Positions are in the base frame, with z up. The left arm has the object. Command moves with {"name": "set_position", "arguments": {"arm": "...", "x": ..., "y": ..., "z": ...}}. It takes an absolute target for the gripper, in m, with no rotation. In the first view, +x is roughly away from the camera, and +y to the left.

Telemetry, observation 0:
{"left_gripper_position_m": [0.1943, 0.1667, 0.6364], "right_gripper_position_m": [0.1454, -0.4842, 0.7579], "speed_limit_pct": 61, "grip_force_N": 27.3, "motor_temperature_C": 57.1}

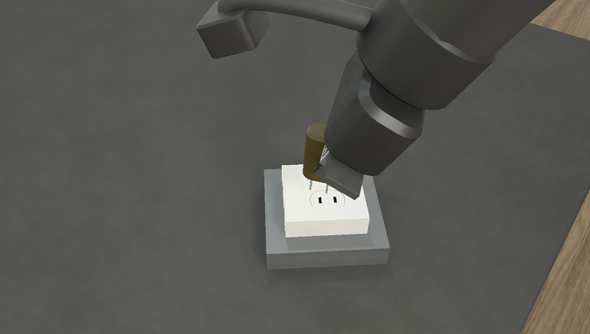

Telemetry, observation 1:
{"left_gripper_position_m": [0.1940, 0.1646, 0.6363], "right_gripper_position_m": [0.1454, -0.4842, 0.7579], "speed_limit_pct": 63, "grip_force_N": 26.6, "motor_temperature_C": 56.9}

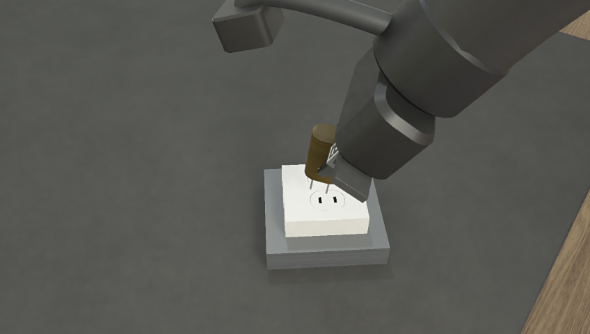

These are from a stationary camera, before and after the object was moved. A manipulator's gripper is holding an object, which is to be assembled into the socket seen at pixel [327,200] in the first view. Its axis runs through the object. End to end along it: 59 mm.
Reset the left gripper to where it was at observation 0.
{"name": "set_position", "arguments": {"arm": "left", "x": 0.1943, "y": 0.1667, "z": 0.6364}}
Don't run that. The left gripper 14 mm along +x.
{"name": "set_position", "arguments": {"arm": "left", "x": 0.2080, "y": 0.1646, "z": 0.6363}}
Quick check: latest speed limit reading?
63%
